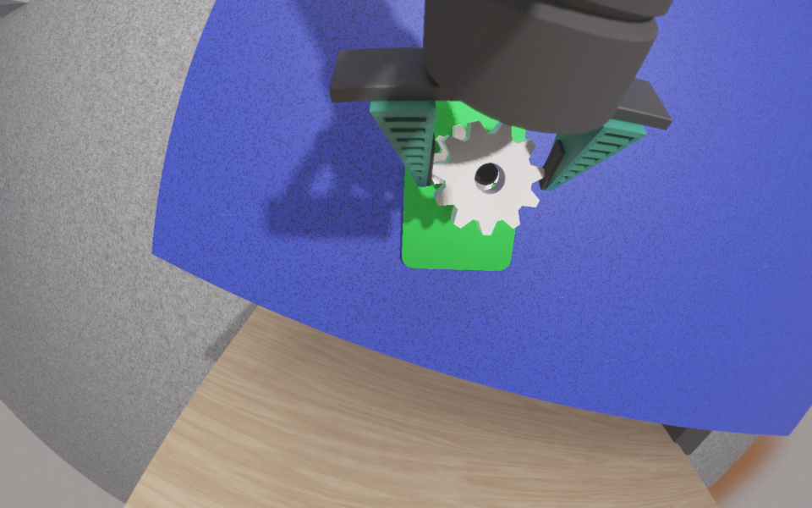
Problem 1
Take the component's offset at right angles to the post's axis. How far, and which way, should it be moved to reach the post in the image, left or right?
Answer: 3.6 mm right
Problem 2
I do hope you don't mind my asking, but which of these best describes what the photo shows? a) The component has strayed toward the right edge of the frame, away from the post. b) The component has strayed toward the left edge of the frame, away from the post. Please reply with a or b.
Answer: b
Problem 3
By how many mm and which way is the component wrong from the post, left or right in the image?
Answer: 3.6 mm left
